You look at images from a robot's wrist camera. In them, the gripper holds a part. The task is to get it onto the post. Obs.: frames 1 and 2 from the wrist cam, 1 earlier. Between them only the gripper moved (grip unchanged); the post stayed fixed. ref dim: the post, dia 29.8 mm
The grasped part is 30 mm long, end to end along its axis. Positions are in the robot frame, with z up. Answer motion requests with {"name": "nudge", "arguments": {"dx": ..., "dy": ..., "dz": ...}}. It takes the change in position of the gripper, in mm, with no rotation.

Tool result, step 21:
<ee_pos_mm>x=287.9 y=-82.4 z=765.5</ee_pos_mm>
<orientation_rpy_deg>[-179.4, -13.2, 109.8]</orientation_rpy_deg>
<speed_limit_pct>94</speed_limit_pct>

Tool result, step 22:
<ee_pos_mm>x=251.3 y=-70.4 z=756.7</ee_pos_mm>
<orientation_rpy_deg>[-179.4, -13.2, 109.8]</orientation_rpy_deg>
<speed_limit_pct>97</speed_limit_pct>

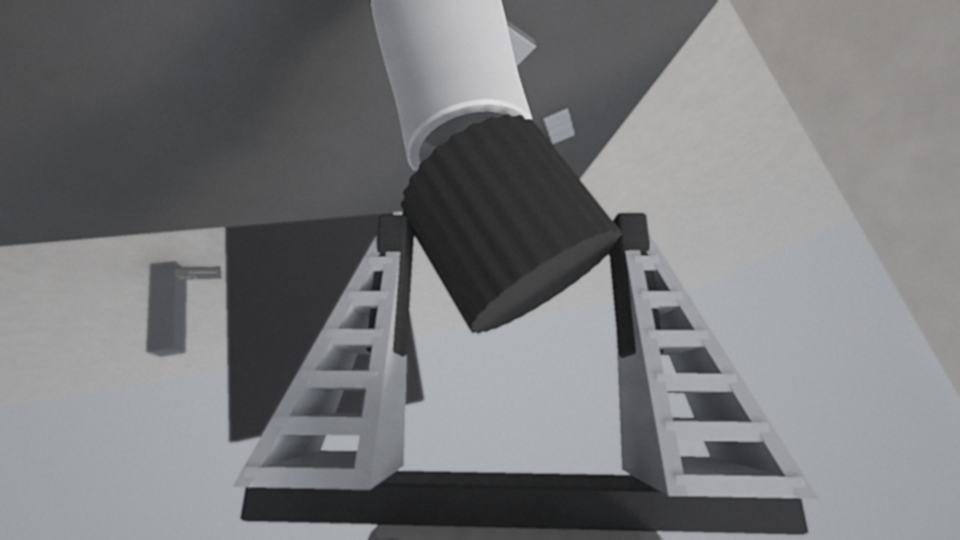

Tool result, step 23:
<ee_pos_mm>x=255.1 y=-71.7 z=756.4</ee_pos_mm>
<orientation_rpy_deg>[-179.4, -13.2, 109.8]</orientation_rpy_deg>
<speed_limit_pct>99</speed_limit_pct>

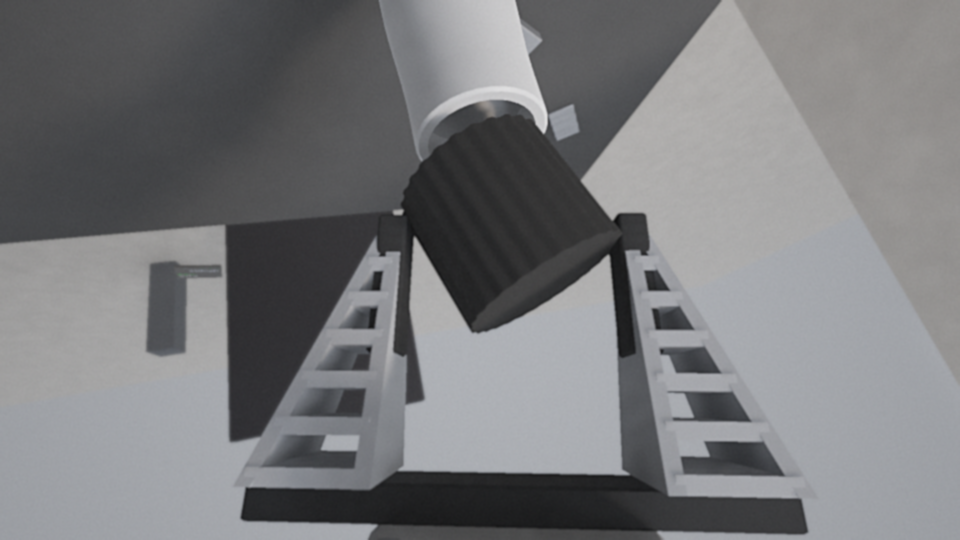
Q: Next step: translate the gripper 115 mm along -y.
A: {"name": "nudge", "arguments": {"dx": 0.0, "dy": -115.0, "dz": 0.0}}
